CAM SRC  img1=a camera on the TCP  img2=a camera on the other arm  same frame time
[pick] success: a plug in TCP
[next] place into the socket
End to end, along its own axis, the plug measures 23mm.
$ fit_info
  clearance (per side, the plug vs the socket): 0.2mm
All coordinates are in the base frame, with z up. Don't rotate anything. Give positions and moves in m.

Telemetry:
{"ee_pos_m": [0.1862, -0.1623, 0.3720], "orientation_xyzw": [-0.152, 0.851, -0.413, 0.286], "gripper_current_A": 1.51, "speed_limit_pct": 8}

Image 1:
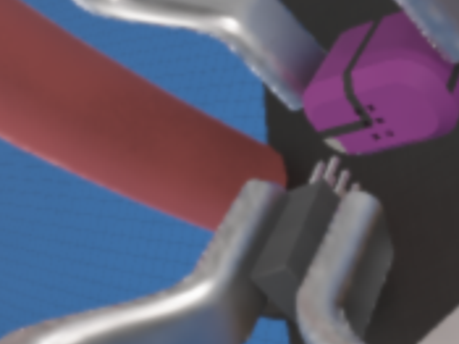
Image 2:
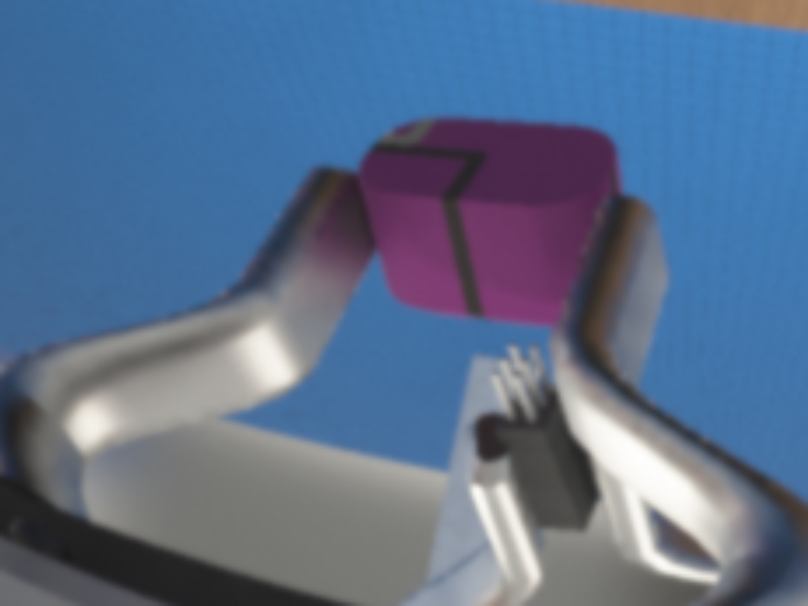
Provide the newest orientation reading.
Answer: [-0.152, 0.851, -0.413, 0.286]
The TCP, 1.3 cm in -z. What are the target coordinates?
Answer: [0.1862, -0.1623, 0.3590]
